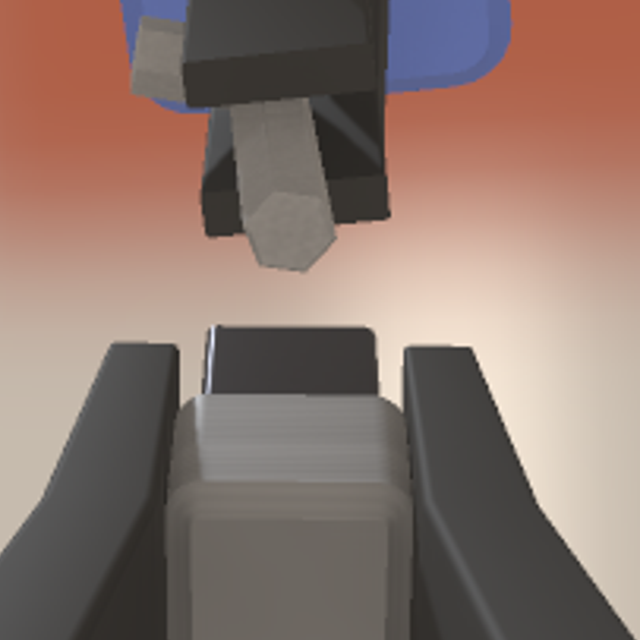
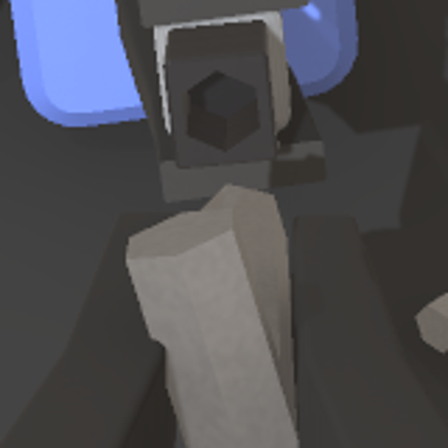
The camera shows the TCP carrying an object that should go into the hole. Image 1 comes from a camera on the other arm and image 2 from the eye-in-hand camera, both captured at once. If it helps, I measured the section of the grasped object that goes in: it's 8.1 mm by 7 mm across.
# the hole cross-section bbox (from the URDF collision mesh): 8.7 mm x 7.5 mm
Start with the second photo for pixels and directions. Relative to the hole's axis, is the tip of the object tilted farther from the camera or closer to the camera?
Farther
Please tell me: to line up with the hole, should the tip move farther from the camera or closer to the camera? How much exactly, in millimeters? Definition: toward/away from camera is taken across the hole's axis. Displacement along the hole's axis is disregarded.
0.4 mm farther
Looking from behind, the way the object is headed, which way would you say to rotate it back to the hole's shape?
Clockwise.
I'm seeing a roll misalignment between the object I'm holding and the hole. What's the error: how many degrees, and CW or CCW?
10° CCW
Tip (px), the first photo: [290, 234]
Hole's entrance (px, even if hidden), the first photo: [290, 390]
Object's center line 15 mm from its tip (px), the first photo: [279, 163]
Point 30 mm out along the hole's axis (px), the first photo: [292, 208]
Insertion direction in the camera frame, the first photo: [-0.01, 0.38, -0.92]
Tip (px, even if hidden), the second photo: [240, 225]
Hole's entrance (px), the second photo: [220, 111]
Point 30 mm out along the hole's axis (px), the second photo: [215, 232]
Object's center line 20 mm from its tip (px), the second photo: [239, 315]
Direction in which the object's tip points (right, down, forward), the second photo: [0.00, -0.21, 0.98]
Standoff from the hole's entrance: 29.4 mm
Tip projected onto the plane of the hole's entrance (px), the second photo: [241, 108]
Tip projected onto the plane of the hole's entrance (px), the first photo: [288, 416]
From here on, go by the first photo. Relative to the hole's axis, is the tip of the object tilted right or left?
Right
